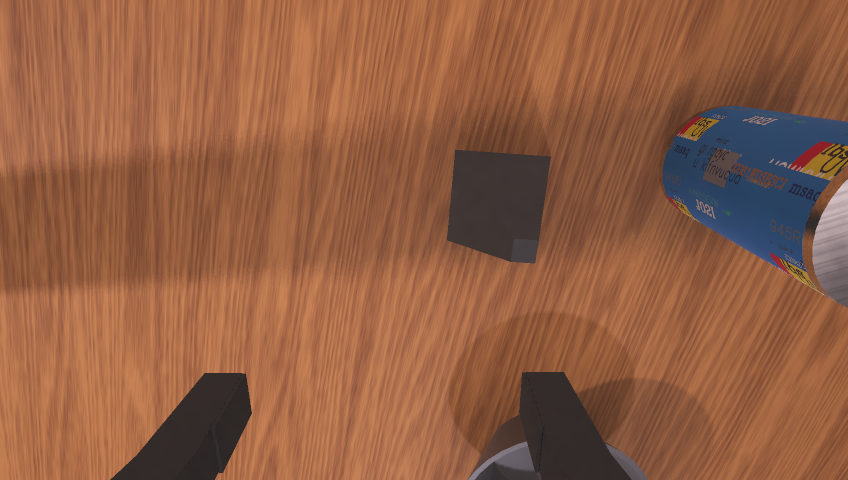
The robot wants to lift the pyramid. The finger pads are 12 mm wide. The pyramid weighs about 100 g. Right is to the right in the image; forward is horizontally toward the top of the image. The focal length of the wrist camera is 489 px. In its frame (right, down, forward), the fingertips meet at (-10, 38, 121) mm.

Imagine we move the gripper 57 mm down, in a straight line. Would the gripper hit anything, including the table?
No.

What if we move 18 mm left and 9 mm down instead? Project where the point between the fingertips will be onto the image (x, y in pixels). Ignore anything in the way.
(317, 372)

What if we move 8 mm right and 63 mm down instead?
(420, 283)

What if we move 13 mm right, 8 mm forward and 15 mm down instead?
(436, 331)

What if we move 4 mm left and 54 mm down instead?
(384, 294)

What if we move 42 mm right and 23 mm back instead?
(546, 464)

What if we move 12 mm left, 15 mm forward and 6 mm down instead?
(335, 326)

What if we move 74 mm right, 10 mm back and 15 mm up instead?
(710, 472)
